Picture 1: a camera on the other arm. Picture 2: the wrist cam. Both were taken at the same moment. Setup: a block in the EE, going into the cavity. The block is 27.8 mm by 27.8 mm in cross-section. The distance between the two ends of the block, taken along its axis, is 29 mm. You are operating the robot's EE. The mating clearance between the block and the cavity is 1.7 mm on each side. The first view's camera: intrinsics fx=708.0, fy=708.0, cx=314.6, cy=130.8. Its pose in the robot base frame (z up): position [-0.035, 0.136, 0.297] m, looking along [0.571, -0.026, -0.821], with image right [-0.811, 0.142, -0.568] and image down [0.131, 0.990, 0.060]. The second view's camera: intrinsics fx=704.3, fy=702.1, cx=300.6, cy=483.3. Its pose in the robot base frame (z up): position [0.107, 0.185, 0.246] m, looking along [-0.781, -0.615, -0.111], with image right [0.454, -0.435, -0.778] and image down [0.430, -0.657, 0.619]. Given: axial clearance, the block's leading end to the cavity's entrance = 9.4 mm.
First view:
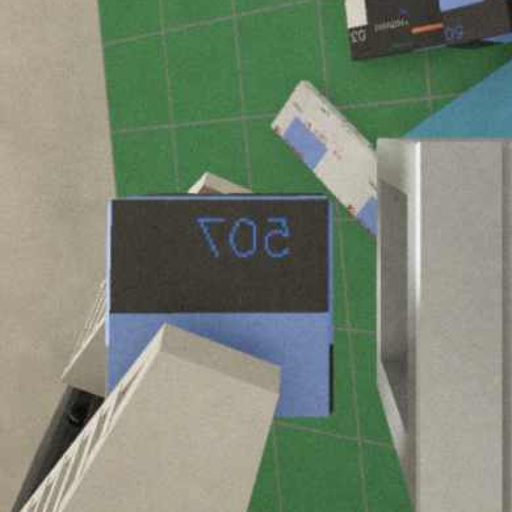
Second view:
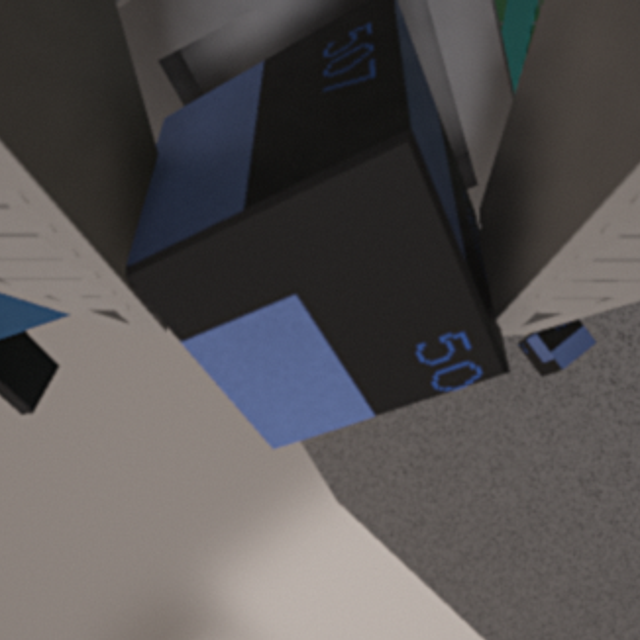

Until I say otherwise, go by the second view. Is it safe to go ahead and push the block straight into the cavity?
Not yet. Turn the block 3 deg clockwise, as seen from its tail end. Then push it straight in.
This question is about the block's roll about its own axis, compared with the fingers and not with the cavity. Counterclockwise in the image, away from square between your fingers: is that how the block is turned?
Yes
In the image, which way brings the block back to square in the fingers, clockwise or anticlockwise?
clockwise
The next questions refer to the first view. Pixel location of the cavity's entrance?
(392, 289)
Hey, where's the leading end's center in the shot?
(329, 289)
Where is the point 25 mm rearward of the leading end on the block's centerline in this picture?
(160, 289)
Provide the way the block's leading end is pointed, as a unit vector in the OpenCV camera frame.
[1.00, 0.00, 0.02]
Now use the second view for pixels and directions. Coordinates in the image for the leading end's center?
(328, 166)
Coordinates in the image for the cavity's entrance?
(328, 126)
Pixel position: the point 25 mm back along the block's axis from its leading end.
(327, 299)
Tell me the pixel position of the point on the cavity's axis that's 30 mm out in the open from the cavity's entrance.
(326, 270)
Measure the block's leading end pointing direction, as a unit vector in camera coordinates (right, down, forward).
[0.03, -0.80, 0.60]
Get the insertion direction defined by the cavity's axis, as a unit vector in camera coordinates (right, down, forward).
[0.03, -0.80, 0.60]
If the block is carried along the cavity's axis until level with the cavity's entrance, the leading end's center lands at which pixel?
(328, 127)
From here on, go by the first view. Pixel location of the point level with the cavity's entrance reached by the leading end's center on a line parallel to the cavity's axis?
(392, 289)
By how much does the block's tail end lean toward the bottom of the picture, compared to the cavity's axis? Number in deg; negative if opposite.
0
